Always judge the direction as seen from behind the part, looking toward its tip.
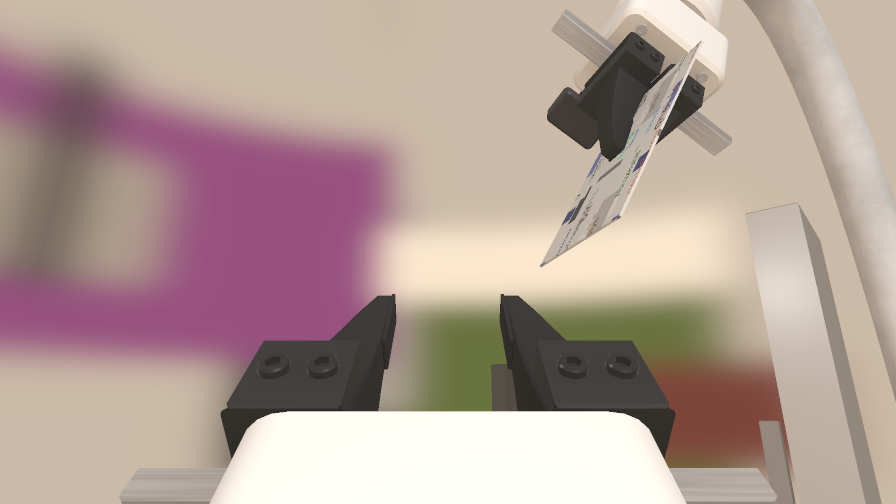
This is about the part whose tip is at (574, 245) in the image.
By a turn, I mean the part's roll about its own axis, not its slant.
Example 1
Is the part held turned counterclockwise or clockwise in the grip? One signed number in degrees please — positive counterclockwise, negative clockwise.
-2.9
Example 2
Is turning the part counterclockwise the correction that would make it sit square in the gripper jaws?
Yes
